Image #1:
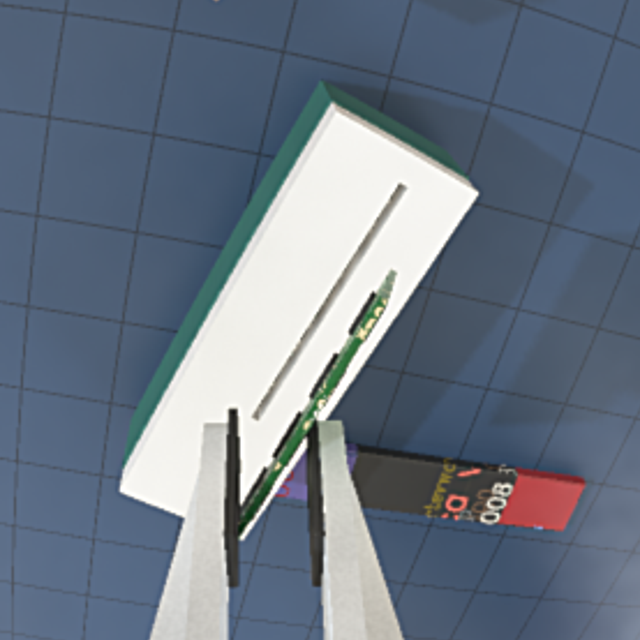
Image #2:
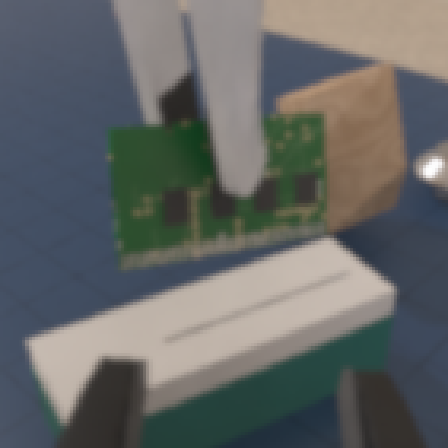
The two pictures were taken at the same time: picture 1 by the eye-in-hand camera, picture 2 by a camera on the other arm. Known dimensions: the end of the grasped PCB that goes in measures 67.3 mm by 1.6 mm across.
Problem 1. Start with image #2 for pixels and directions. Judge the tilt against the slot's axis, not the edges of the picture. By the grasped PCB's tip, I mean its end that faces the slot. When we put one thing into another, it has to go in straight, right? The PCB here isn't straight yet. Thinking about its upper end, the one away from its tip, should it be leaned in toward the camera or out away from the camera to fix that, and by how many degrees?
In toward the camera, 20 degrees.
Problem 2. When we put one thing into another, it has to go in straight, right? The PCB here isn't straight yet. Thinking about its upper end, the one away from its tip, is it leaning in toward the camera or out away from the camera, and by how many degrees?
Out away from the camera, 20 degrees.
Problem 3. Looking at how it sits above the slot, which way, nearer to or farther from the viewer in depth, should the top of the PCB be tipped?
Toward the viewer
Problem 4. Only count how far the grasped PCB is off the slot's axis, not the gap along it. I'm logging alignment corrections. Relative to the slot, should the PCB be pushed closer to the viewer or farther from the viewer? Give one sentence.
It should be pushed farther from the viewer.
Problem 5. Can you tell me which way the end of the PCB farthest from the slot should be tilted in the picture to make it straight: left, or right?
Right
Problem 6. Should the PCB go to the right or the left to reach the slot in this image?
The right
